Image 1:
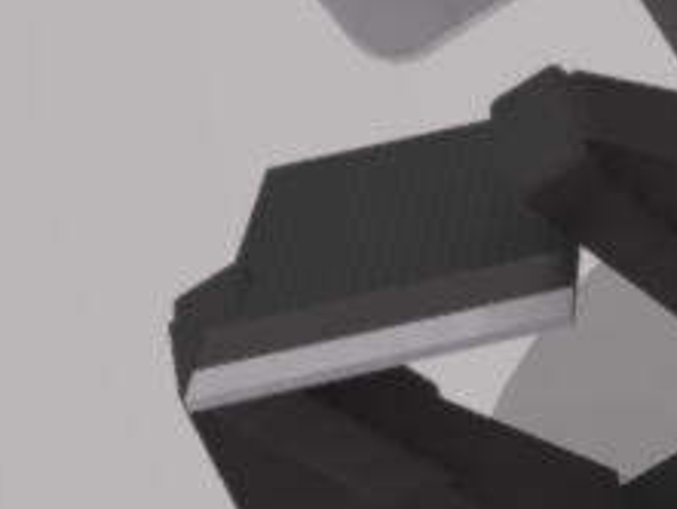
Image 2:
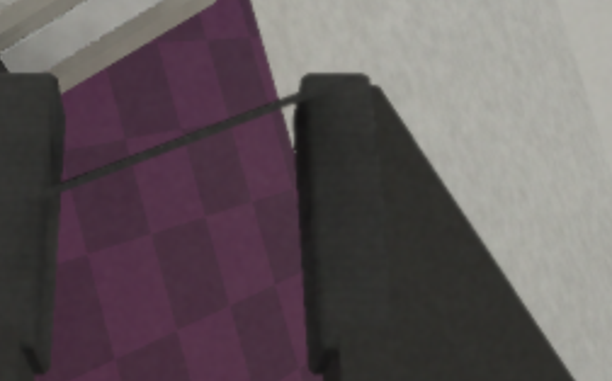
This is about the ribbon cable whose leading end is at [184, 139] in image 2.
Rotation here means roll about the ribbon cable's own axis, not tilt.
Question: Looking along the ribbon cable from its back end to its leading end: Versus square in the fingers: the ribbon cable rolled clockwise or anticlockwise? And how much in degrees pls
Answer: 21° anticlockwise
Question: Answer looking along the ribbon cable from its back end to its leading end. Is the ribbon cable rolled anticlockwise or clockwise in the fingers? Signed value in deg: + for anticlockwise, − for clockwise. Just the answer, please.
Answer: 21
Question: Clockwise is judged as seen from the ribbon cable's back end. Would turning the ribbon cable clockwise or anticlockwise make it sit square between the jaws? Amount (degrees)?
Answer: 21° clockwise
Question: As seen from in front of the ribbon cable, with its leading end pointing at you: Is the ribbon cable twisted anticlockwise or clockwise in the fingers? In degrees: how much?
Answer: 21° clockwise
